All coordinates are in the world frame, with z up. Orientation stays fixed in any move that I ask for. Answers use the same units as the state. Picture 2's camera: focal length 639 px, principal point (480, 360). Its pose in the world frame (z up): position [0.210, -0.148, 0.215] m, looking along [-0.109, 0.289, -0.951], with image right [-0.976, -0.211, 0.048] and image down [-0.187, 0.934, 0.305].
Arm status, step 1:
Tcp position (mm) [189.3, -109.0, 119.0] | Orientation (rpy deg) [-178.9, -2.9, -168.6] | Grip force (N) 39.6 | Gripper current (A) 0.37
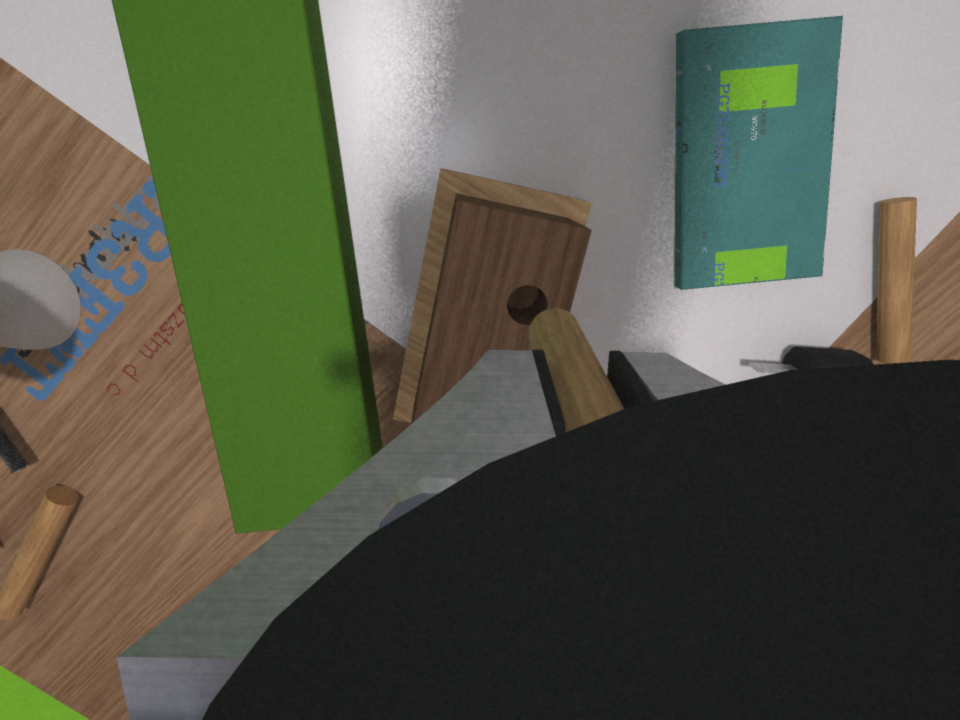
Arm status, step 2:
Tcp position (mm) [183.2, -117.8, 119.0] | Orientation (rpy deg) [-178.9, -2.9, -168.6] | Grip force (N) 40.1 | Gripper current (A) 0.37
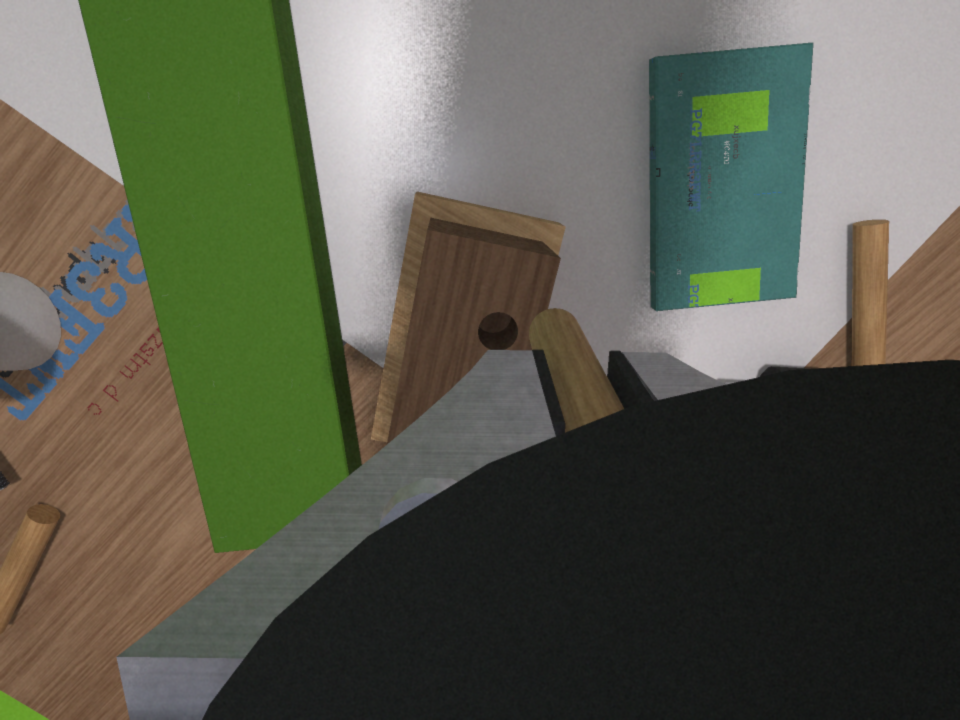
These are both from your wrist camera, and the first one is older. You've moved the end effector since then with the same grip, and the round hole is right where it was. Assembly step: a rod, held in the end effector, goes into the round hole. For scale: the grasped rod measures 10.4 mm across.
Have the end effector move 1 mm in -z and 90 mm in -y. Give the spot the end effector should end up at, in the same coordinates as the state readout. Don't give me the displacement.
[183.2, -207.8, 118.0]
